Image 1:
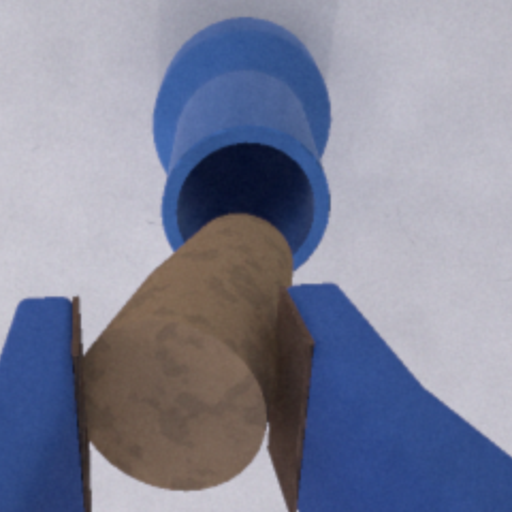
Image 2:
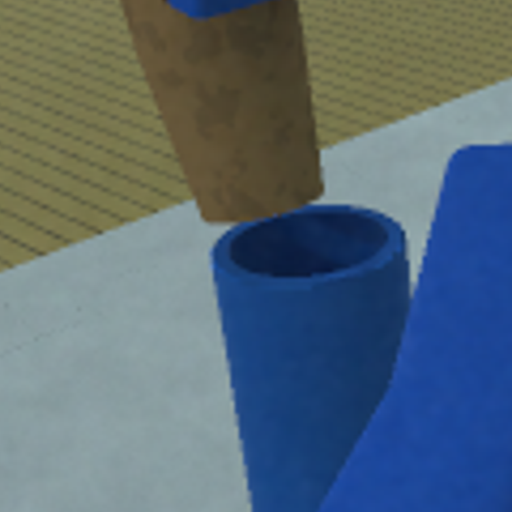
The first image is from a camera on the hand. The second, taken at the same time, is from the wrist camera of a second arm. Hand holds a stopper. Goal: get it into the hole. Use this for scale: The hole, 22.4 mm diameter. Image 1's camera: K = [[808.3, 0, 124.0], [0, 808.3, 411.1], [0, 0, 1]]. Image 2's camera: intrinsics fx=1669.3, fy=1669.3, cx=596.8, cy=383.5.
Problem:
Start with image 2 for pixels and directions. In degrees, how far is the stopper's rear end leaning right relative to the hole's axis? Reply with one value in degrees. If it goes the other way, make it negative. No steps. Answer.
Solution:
-6.4
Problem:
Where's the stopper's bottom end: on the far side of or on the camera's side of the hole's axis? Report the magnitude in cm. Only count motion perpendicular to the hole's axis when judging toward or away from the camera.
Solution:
0.30 cm to the camera's side
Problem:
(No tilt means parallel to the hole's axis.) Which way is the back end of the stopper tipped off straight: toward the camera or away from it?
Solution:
The back end is tipped away from the camera.
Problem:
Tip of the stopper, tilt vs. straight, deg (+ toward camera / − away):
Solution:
9.6°
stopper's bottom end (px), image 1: (239, 265)
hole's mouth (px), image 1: (244, 212)
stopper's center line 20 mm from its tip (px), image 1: (212, 319)
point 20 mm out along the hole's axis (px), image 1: (247, 258)
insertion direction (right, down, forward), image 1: [0.11, -0.54, 0.84]
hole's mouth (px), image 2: (308, 242)
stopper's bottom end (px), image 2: (263, 204)
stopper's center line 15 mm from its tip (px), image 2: (235, 97)
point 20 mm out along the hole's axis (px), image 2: (290, 107)
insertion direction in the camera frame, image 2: [0.04, 0.87, 0.49]
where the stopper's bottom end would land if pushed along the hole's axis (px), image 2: (271, 255)
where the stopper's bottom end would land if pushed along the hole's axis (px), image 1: (239, 247)
